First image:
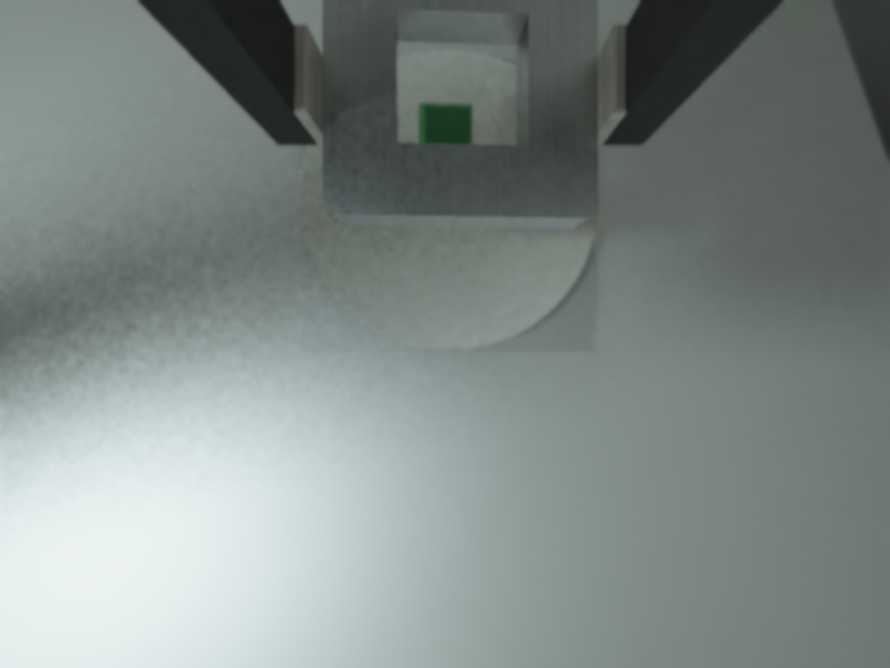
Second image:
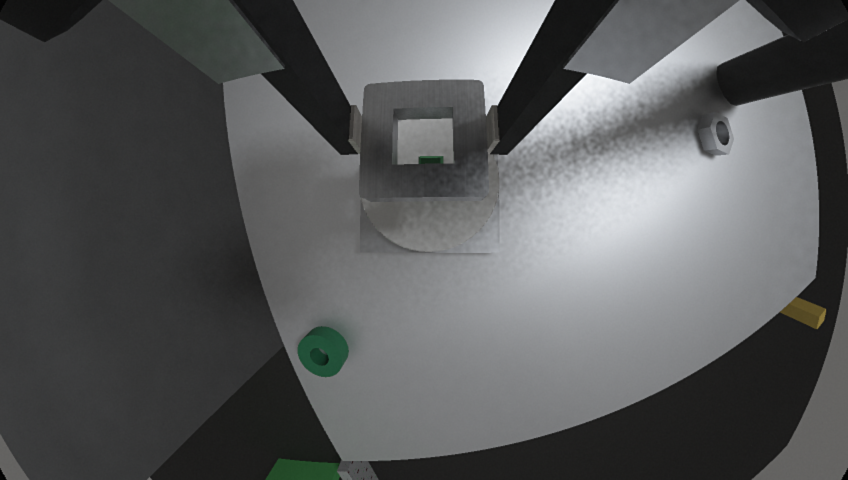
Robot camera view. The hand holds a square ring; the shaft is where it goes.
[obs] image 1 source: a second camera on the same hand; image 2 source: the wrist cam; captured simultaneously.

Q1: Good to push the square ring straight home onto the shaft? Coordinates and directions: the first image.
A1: Yes. It's lined up and straight, so push it straight on.
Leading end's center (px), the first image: (457, 103)
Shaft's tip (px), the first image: (445, 128)
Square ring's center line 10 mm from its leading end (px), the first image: (461, 83)
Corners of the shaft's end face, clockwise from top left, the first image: (425, 106), (466, 107), (466, 149), (425, 148)
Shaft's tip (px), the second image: (430, 167)
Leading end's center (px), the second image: (425, 144)
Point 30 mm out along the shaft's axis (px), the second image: (427, 150)
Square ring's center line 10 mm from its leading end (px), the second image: (423, 136)
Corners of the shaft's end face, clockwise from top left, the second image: (420, 158), (440, 157), (440, 176), (420, 176)
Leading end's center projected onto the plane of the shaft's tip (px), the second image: (428, 160)
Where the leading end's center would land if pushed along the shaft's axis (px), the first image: (450, 143)
